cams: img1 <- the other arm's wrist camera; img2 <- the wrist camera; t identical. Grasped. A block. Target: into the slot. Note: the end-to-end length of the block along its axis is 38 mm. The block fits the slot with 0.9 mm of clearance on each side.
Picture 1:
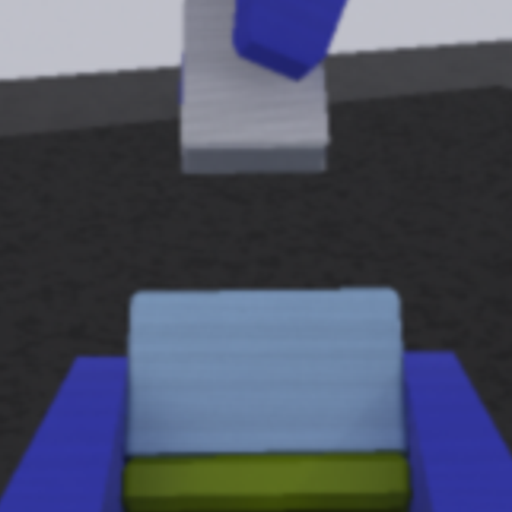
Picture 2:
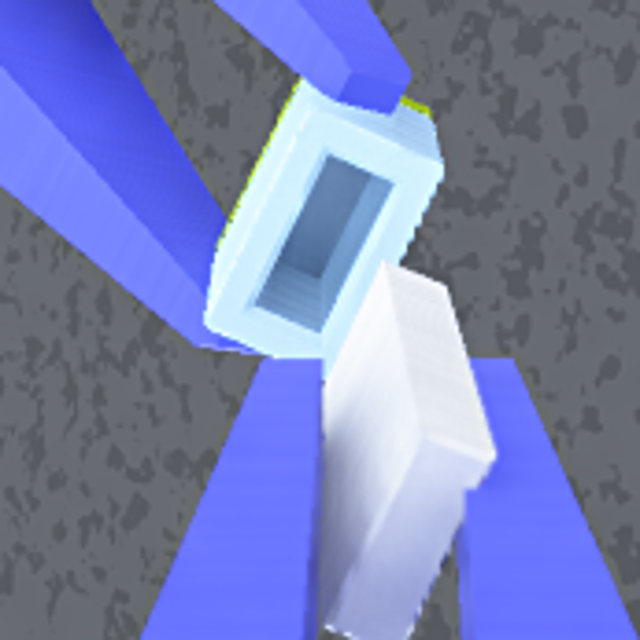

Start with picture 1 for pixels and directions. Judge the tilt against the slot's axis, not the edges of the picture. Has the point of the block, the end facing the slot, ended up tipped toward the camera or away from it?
Toward the camera
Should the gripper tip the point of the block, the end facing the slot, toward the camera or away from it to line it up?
Away from it
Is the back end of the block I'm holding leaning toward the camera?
No.
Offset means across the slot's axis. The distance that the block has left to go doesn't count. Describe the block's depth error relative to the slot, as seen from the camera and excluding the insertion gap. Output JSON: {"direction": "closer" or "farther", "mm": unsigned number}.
{"direction": "farther", "mm": 5.5}
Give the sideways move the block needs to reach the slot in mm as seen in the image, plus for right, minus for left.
+1.2 mm
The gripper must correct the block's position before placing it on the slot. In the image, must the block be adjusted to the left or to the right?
To the right
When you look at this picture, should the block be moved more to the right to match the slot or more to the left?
right
